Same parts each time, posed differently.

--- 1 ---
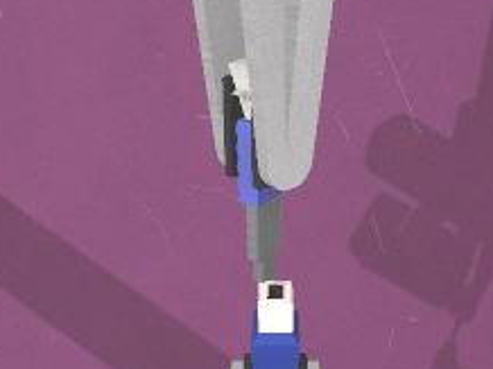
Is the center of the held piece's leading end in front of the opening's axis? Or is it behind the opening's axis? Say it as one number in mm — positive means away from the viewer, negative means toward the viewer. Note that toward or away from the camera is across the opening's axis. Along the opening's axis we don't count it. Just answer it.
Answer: -2
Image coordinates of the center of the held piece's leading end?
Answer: (265, 276)
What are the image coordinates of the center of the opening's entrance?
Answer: (275, 291)

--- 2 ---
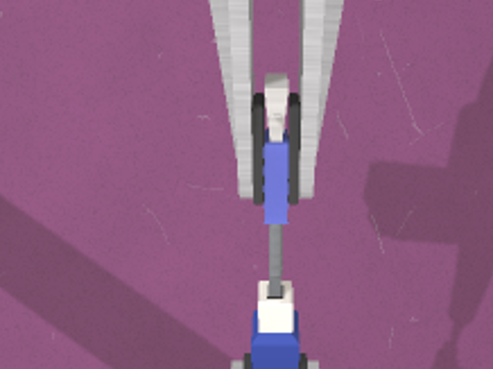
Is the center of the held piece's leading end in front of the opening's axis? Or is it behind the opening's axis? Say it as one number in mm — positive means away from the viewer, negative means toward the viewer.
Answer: 0
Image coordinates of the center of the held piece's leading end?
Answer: (275, 290)
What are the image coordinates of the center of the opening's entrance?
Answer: (275, 291)

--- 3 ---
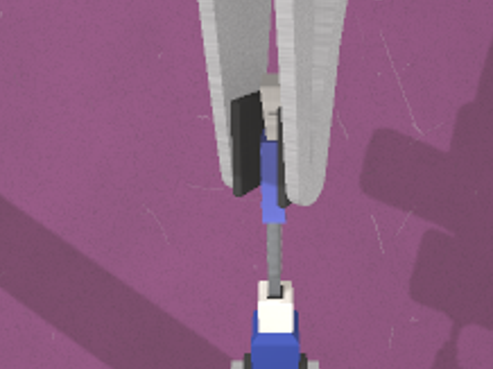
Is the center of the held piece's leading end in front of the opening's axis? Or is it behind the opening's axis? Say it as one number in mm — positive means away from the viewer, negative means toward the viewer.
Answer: 0
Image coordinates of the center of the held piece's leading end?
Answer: (274, 290)
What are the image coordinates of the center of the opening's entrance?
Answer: (275, 291)

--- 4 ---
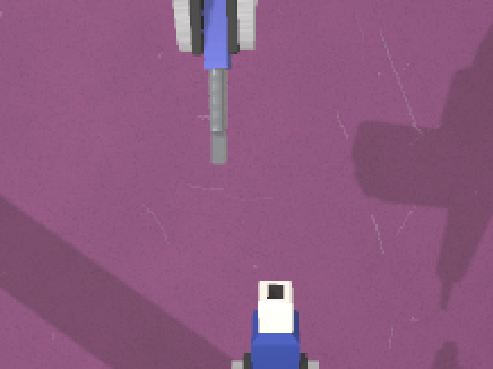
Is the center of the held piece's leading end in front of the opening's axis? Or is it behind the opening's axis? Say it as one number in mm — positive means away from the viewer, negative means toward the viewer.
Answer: 5
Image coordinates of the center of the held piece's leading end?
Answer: (219, 162)
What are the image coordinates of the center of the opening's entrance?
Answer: (275, 291)

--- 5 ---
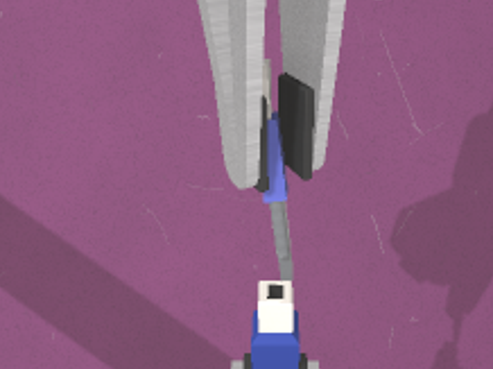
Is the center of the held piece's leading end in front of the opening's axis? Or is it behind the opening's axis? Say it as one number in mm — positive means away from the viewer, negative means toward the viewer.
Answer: 1
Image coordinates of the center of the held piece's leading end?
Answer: (287, 276)
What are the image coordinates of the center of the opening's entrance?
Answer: (275, 291)

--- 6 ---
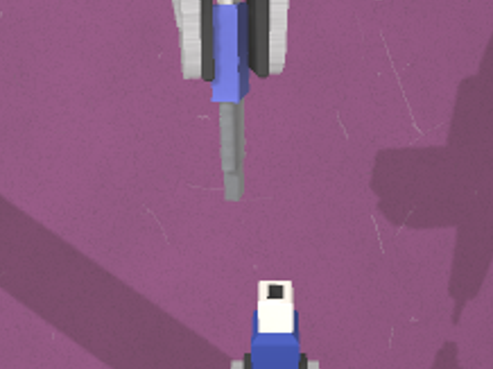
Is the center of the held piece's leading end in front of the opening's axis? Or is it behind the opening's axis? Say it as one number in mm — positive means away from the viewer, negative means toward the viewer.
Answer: -6
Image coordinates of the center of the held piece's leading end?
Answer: (234, 196)
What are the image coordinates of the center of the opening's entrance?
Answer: (275, 291)

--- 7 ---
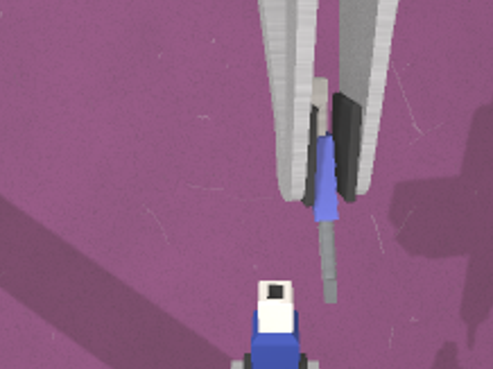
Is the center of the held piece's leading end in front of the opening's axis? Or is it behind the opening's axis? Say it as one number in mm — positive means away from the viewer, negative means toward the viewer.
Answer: -3
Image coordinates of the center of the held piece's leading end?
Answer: (330, 298)
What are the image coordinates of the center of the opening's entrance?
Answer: (275, 291)

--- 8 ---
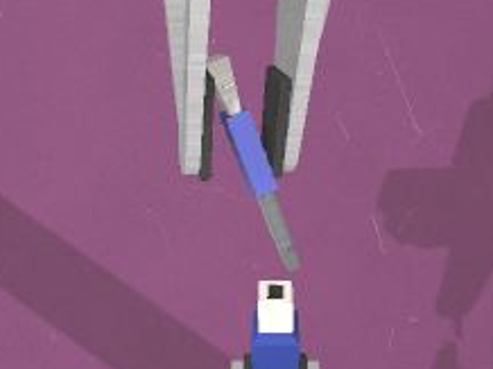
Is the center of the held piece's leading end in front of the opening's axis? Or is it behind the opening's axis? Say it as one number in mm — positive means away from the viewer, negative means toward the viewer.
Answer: 0
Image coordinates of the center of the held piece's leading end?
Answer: (292, 265)
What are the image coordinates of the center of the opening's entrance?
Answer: (275, 291)
